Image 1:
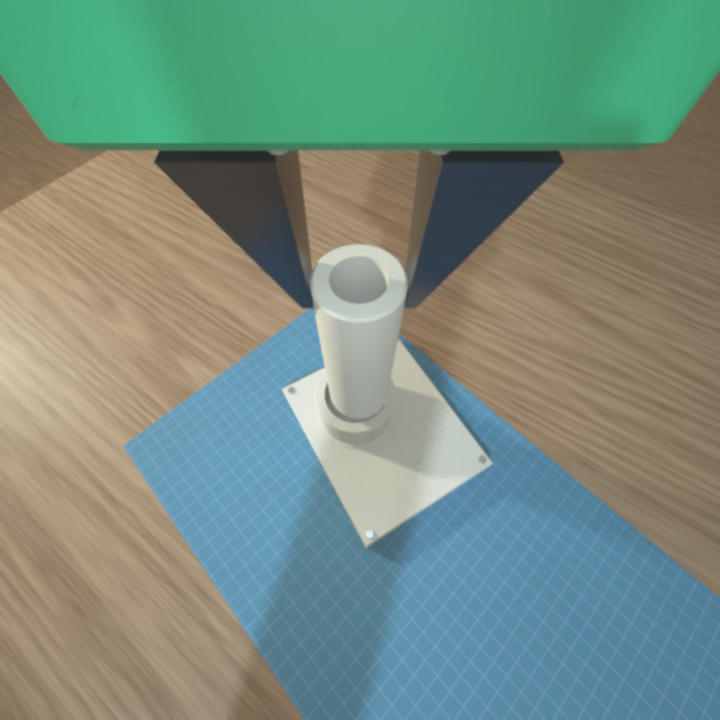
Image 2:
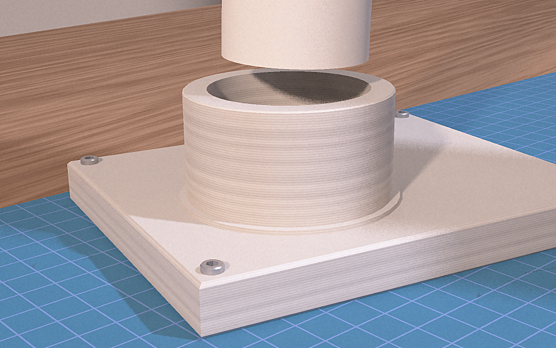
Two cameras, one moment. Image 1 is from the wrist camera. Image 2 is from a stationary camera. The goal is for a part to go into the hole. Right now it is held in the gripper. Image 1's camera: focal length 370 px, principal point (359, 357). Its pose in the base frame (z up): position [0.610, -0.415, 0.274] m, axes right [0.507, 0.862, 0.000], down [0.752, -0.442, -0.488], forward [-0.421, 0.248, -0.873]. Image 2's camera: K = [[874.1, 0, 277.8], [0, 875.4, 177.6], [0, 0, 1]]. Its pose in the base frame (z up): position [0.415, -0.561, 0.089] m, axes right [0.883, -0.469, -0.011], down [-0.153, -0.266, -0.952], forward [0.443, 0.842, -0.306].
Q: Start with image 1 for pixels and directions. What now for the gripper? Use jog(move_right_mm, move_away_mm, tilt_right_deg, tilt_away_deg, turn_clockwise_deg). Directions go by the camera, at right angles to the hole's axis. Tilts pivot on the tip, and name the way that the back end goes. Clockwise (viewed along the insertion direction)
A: jog(-2.1, 1.6, 0, 2, 0)
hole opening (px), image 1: (355, 393)
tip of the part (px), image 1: (358, 390)
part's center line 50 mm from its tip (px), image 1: (358, 355)
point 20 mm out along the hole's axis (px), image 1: (355, 380)
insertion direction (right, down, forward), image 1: [0.00, 0.49, 0.87]
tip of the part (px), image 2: (294, 55)
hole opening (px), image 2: (288, 86)
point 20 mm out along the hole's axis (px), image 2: (288, 8)
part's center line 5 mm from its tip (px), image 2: (295, 36)
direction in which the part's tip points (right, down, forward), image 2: [-0.03, 0.95, 0.31]
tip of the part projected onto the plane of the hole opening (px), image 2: (295, 85)
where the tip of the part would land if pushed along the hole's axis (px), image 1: (358, 395)
